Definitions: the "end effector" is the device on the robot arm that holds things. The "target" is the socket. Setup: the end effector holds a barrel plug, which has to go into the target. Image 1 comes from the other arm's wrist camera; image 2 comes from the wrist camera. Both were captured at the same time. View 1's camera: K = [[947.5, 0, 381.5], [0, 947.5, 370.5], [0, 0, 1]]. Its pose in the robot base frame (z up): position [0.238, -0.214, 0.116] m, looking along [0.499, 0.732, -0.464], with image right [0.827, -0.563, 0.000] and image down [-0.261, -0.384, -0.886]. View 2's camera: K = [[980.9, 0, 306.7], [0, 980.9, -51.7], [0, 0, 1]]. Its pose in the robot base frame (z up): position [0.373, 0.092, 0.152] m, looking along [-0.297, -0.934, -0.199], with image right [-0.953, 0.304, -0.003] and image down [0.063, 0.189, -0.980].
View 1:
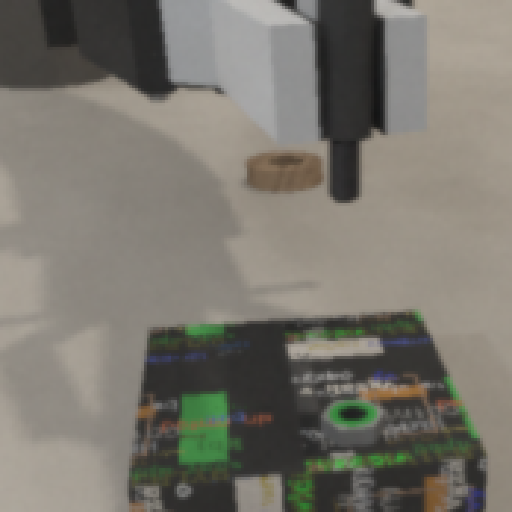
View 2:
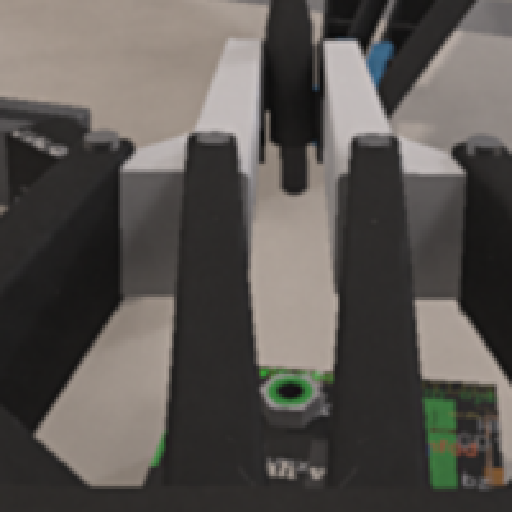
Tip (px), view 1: [344, 199]
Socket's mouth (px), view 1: [352, 413]
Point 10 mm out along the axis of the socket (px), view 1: [352, 368]
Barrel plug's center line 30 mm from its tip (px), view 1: [345, 14]
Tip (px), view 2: [294, 191]
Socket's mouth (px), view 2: [290, 391]
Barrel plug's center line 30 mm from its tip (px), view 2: [289, 44]
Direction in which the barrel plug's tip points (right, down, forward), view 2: [0.03, 0.98, 0.21]
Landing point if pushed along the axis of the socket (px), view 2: [296, 387]
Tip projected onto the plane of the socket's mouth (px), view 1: [348, 417]
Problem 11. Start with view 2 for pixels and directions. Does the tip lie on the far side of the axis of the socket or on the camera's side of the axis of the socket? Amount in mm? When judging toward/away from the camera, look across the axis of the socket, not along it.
Far side, 1.1 mm
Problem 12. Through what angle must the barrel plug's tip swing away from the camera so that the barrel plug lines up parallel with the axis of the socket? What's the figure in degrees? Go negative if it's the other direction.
0
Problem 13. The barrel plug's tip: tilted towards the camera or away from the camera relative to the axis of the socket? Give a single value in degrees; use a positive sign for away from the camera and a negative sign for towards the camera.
0
